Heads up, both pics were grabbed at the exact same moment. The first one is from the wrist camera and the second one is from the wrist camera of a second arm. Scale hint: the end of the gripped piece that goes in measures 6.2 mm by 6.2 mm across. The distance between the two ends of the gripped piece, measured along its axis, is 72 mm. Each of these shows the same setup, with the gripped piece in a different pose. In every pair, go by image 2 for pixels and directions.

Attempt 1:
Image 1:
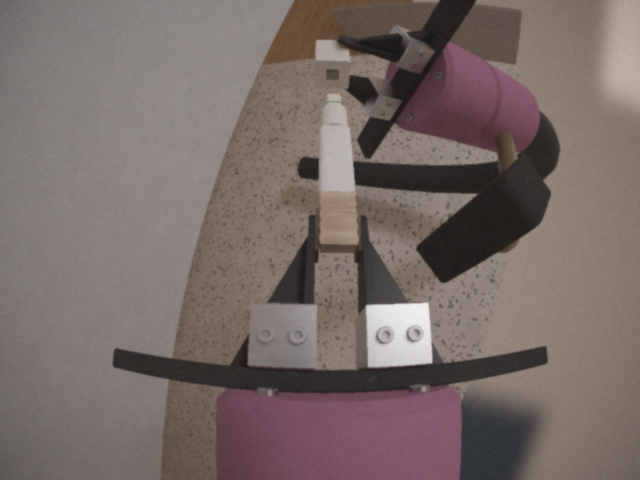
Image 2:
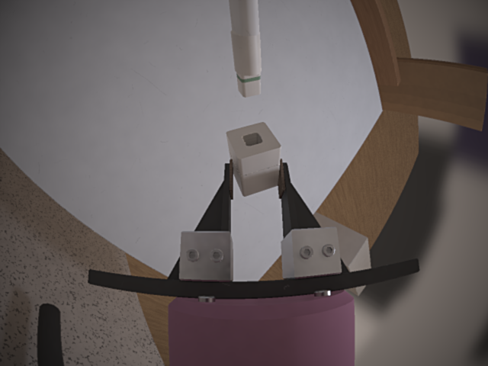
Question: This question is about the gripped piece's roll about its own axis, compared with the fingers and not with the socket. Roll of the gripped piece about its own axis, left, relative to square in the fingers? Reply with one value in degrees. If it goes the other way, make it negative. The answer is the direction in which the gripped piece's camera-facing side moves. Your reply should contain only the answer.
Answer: 0
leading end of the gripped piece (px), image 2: (249, 91)
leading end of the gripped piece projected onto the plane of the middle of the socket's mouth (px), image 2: (252, 138)
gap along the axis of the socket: 21 mm

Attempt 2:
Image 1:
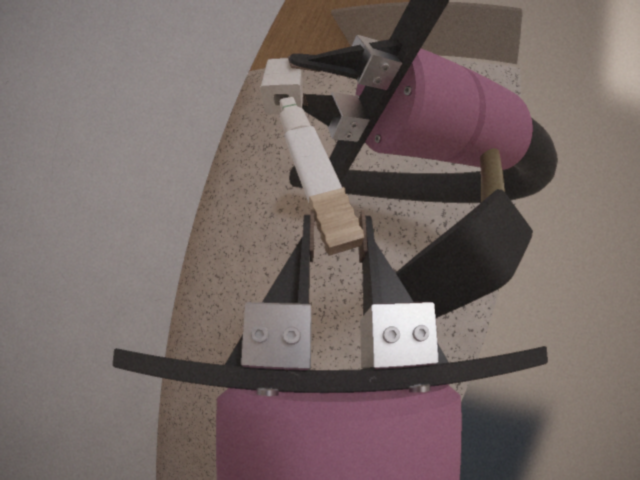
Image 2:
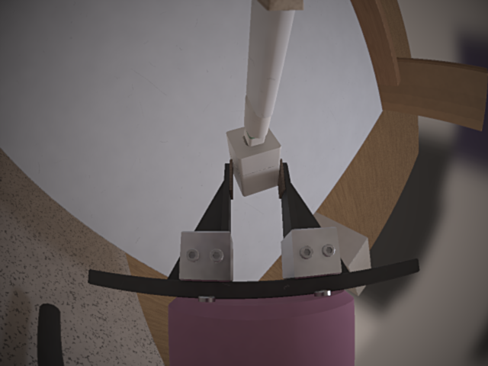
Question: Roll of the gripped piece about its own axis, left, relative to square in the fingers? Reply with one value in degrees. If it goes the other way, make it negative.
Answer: 0
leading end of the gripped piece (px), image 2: (254, 138)
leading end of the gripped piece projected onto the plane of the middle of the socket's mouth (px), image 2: (254, 142)
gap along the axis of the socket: 2 mm

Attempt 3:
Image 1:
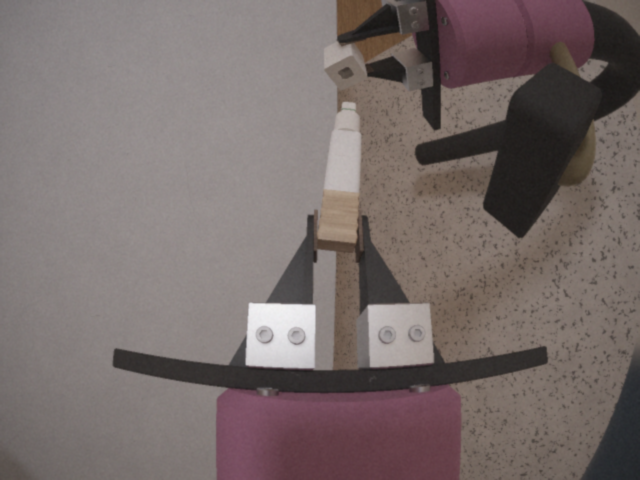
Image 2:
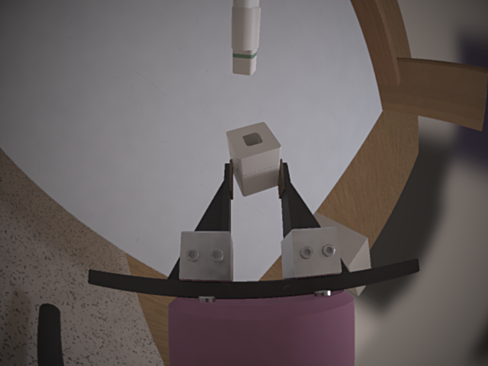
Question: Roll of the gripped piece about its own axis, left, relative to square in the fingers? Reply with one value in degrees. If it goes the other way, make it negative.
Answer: 0
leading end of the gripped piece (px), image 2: (244, 71)
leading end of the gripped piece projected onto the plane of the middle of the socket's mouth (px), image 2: (249, 137)
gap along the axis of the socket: 28 mm

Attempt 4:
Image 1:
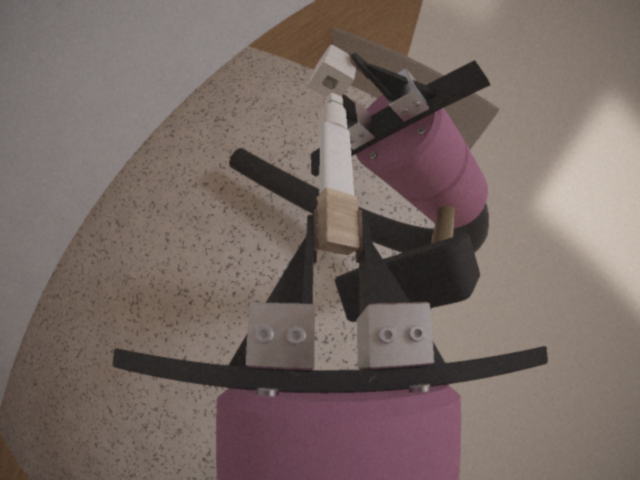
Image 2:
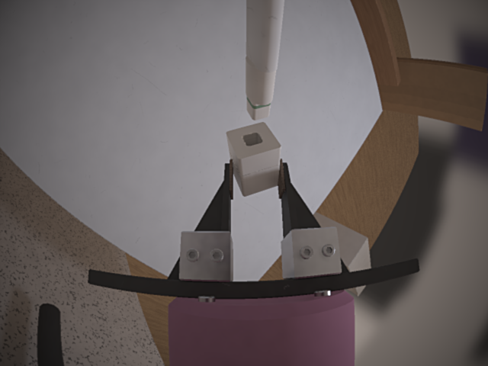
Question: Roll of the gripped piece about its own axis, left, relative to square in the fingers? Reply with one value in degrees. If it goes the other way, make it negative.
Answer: 25
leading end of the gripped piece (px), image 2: (257, 112)
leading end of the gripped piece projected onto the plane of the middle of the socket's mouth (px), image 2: (259, 143)
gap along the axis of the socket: 14 mm

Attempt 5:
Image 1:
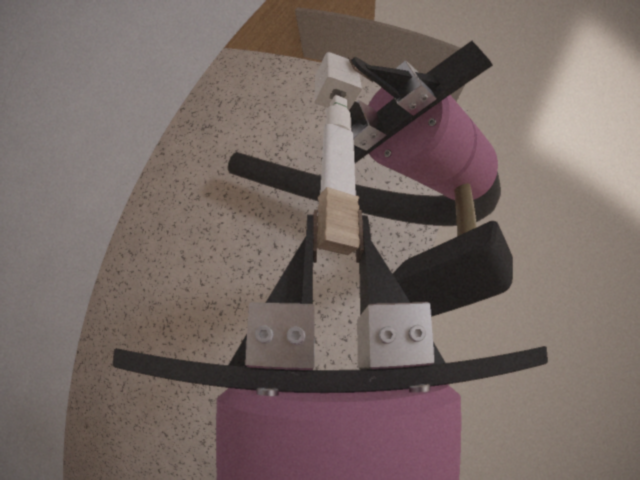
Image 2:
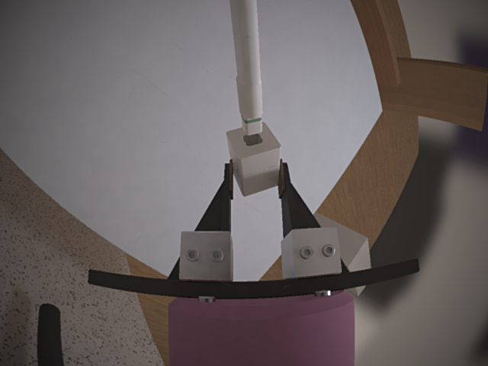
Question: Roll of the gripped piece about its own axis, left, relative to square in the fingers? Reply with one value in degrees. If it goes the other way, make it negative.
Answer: 23
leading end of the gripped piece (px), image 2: (252, 129)
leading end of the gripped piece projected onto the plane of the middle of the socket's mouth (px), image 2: (252, 139)
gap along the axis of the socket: 5 mm
